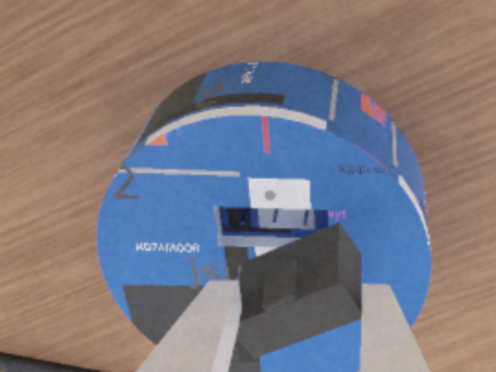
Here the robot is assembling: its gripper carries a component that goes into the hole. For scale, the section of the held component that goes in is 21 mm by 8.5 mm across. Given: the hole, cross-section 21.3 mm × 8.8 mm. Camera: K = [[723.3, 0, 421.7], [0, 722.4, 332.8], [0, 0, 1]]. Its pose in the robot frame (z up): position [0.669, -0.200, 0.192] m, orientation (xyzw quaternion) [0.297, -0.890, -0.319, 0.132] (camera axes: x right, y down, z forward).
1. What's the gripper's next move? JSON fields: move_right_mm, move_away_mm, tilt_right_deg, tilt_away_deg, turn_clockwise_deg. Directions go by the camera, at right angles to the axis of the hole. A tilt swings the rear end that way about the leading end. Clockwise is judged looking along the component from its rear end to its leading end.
{"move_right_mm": -6.3, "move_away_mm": -1.8, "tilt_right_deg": -2, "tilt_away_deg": -5, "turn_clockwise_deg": 28}

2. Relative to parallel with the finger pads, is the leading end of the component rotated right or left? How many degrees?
1 degree left

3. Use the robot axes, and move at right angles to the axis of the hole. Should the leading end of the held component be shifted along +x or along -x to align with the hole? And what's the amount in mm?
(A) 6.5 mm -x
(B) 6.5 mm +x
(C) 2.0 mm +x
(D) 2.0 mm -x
B

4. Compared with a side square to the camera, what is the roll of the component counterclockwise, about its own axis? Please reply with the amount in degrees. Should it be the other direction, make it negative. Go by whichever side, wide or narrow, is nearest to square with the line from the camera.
+36

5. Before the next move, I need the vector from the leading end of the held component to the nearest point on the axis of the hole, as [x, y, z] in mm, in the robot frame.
[6.5, 0.8, 0.0]

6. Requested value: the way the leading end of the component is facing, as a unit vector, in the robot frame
[0.06, -0.07, -1.00]

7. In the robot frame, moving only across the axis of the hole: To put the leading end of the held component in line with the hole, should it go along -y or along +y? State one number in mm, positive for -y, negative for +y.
-0.8

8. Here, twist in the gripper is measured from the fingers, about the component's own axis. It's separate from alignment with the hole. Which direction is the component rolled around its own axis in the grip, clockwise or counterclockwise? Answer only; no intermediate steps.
counterclockwise
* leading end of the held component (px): (302, 257)
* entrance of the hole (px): (272, 228)
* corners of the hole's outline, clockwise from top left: (213, 206), (328, 209), (329, 248), (218, 245)
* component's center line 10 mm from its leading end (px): (298, 292)
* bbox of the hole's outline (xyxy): [213, 206, 329, 248]
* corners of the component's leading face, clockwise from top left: (242, 261), (339, 220), (361, 253), (267, 290)
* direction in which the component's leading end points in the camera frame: [-0.05, -0.72, 0.70]
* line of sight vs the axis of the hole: 33 degrees
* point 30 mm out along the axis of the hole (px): (251, 328)
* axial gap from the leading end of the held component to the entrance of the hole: 5.2 mm
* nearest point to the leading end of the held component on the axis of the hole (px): (269, 243)
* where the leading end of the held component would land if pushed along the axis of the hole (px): (304, 242)
